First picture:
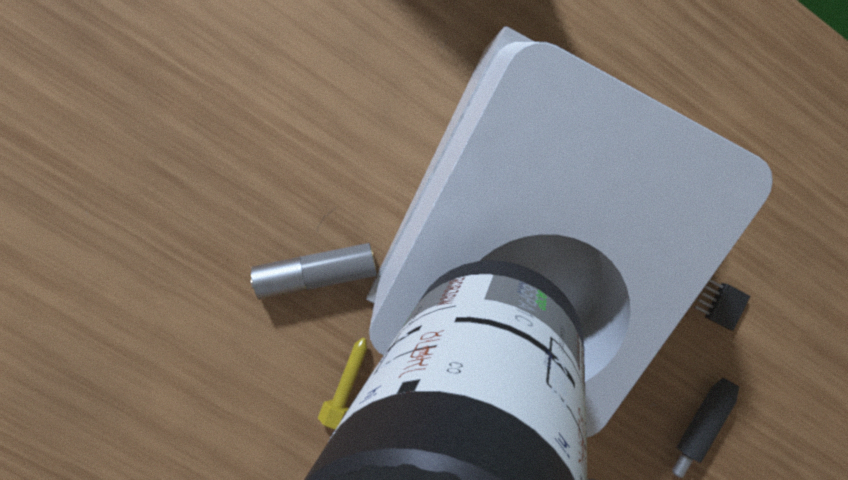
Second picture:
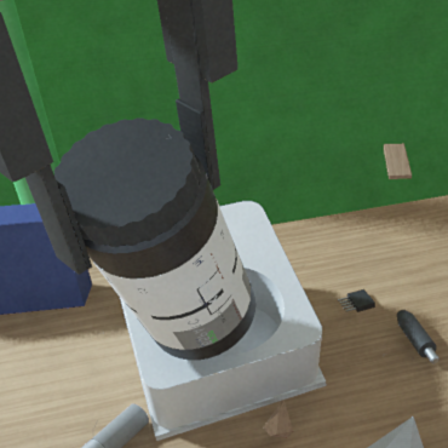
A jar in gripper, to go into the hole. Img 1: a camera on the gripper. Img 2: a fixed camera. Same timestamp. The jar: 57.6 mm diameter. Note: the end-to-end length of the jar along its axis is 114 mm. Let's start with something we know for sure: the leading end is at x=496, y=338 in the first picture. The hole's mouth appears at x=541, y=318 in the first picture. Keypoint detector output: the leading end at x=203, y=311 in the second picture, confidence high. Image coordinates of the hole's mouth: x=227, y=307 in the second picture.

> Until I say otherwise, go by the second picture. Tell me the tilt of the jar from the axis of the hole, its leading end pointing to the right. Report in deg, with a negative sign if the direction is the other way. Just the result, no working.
12

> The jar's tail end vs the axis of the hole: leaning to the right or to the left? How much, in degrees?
12 degrees left

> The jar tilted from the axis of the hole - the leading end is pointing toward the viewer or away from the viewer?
away

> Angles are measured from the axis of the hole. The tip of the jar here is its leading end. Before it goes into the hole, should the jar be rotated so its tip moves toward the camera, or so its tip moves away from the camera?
It should be rotated so its tip moves toward the camera.

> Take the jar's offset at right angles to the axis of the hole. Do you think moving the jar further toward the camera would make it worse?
Yes

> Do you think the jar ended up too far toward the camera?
Yes
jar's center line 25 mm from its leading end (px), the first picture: x=485, y=376
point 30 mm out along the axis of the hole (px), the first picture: x=559, y=361
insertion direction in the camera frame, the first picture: [0.00, -0.32, 0.95]
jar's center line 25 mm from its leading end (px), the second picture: x=189, y=288
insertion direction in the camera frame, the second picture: [-0.07, 0.67, 0.74]
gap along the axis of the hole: 1.3 cm
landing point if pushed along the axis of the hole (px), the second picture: x=205, y=327
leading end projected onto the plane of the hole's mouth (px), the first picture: x=491, y=320

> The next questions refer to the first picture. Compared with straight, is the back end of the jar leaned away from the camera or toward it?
Toward the camera

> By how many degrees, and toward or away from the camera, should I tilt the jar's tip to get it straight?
6 degrees, toward the camera.
